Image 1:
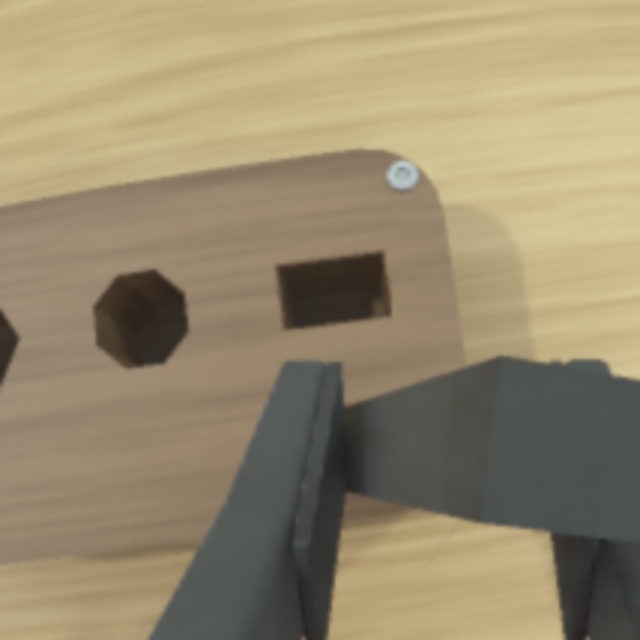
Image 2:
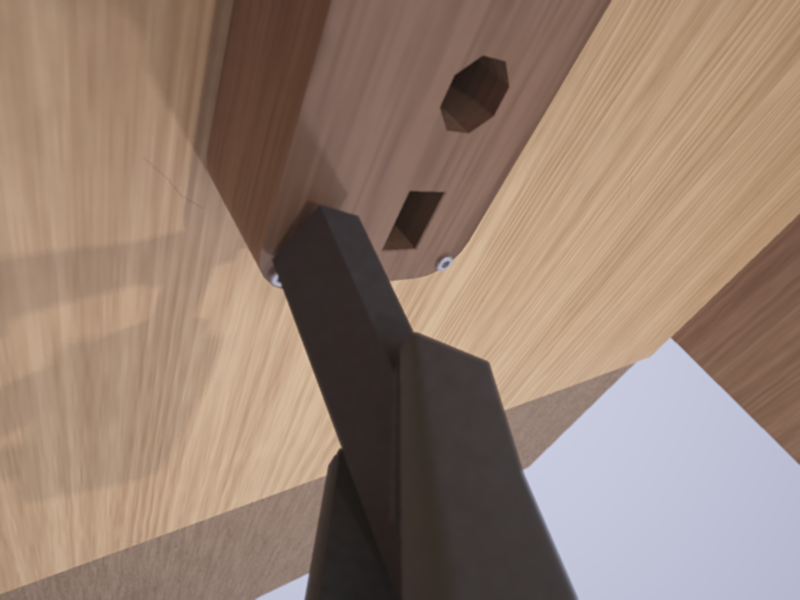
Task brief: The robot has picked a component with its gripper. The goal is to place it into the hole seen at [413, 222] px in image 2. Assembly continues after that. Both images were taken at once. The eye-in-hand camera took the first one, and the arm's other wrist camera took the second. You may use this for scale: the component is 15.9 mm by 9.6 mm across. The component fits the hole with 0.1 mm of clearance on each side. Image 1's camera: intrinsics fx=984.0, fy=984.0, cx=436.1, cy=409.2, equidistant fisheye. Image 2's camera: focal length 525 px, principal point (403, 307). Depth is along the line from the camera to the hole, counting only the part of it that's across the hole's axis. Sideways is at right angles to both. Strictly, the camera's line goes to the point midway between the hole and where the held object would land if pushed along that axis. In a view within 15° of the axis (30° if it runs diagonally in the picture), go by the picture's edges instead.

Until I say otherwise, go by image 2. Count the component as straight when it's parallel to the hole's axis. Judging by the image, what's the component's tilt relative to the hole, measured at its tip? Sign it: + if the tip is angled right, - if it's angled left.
9°

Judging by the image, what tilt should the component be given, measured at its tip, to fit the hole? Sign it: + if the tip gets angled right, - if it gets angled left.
-9°

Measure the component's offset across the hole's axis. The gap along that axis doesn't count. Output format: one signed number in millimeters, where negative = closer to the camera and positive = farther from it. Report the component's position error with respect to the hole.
-17

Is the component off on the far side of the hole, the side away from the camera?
No

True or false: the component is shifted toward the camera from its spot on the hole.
True

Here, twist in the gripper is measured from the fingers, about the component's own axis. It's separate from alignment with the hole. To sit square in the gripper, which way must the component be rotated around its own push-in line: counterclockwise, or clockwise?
It must be rotated counterclockwise, by 8 degrees.

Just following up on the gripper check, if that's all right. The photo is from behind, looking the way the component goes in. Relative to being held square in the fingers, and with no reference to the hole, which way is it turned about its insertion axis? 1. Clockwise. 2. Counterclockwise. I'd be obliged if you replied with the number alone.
1

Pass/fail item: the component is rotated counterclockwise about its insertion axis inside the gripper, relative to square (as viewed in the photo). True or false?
False

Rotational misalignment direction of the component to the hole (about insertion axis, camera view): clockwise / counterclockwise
clockwise

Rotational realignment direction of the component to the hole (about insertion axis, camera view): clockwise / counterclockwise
counterclockwise

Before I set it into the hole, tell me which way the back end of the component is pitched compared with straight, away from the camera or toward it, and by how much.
Away from the camera by 5°

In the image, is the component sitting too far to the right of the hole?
No

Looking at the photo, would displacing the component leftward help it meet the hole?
No
